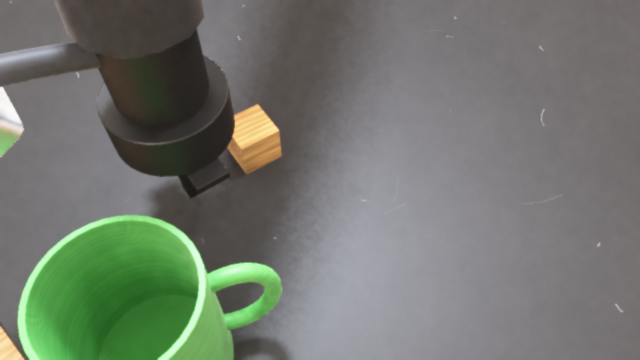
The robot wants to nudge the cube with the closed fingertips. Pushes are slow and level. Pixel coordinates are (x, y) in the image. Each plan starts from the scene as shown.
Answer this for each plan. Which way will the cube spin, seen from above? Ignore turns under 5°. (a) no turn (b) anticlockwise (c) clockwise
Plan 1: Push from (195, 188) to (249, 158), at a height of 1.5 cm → b
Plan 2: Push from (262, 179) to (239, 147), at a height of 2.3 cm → c
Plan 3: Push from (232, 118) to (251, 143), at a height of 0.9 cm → a
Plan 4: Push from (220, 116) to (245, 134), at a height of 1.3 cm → a
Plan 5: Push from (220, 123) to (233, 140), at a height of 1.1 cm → b
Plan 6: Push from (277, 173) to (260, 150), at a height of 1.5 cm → a
